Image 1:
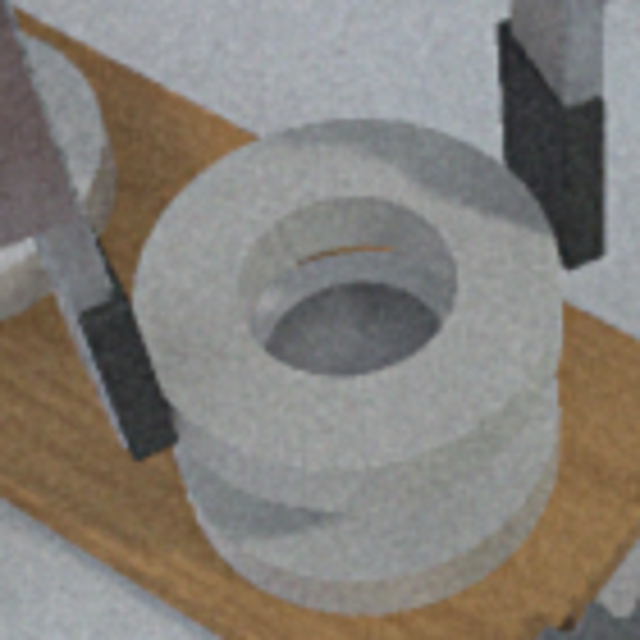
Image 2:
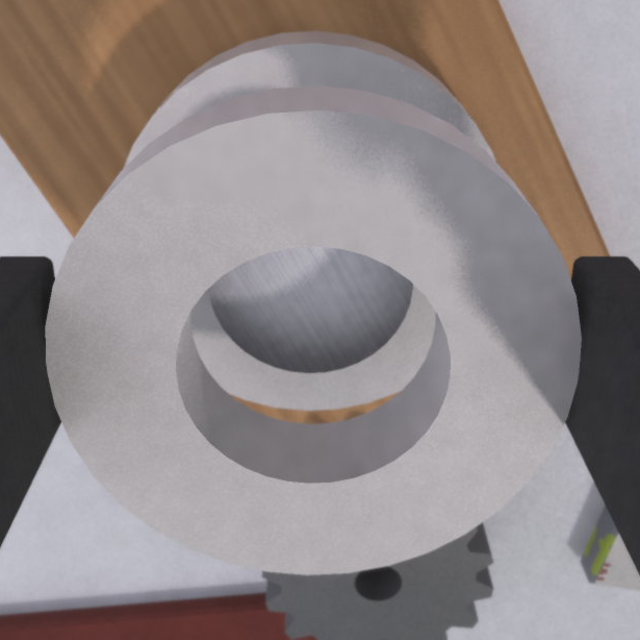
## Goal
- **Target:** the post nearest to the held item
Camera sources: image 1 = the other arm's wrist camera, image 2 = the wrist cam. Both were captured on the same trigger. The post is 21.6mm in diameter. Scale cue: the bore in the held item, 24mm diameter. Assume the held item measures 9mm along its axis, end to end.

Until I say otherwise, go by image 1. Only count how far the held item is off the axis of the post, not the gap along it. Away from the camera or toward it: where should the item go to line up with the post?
Away from it
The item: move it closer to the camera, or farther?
Farther
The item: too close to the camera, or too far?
Too close
